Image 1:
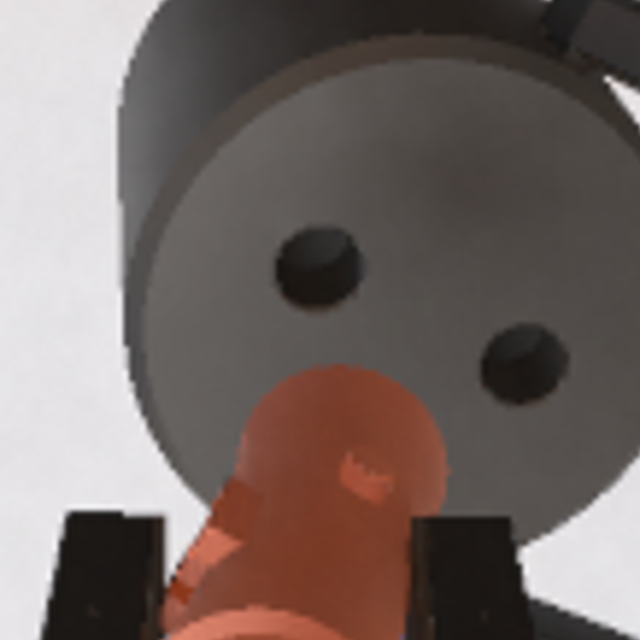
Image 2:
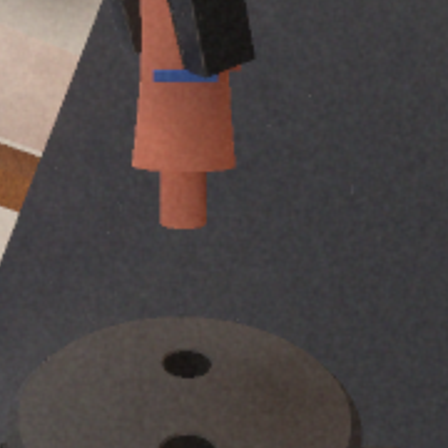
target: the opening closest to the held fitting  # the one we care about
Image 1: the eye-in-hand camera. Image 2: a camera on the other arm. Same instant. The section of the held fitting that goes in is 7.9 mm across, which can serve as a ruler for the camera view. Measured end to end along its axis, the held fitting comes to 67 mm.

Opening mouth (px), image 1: (319, 269)
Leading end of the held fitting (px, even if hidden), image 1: (355, 421)
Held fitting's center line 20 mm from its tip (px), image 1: (328, 515)
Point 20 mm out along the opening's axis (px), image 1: (342, 357)
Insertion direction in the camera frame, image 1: [-0.13, -0.21, 0.97]
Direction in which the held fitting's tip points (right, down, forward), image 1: [0.10, -0.10, 0.99]
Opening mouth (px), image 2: (187, 362)
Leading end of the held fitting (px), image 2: (183, 224)
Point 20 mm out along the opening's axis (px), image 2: (190, 267)
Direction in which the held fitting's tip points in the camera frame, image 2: [-0.01, 1.00, 0.09]
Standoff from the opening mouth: 29 mm
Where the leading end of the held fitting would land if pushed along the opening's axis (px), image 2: (179, 365)
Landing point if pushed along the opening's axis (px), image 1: (321, 286)
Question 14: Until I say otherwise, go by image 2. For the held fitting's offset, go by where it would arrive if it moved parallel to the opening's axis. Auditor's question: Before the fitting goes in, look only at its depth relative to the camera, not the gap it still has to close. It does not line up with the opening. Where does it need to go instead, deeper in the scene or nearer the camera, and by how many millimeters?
Deeper in the scene, 1 mm
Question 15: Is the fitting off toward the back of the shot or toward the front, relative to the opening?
Toward the front
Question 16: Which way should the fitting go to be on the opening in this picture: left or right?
right
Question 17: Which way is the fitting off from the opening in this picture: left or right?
left
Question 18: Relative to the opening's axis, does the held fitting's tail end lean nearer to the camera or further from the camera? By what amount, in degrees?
Further, 15 degrees
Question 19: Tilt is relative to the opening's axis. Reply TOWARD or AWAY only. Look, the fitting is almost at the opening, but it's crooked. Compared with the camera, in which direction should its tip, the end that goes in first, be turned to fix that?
AWAY
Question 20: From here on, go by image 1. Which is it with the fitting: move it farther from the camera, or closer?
Move it closer to the camera, 2 mm.
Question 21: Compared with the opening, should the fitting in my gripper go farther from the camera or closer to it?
It should go closer to the camera.
